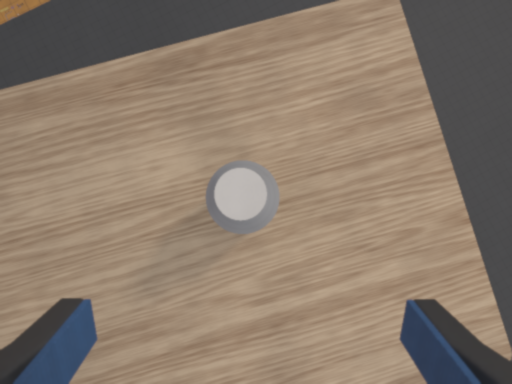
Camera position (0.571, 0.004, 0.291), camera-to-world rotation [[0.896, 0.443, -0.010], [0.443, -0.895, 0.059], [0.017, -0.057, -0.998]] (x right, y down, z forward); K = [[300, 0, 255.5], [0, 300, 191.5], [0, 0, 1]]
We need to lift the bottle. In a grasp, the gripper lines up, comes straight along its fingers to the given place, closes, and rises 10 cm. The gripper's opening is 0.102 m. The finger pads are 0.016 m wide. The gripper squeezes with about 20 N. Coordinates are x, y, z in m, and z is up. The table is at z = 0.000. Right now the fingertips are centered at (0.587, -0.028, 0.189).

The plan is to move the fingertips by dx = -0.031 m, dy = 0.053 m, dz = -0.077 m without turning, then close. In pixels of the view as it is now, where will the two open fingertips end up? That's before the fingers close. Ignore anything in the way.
(157, 167) and (327, 168)

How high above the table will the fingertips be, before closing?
0.112 m

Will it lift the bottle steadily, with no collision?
Yes.

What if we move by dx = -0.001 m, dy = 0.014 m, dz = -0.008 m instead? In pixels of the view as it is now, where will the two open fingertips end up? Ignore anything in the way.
(122, 273) and (404, 274)

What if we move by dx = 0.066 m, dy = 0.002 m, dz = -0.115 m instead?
(262, 298) and (405, 299)

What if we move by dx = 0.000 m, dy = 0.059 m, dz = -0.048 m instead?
(201, 175) and (402, 177)

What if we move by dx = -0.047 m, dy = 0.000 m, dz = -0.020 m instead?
(15, 247) and (272, 249)

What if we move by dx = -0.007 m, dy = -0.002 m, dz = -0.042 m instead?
(126, 283) and (342, 283)

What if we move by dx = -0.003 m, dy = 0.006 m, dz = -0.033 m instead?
(135, 276) and (365, 277)
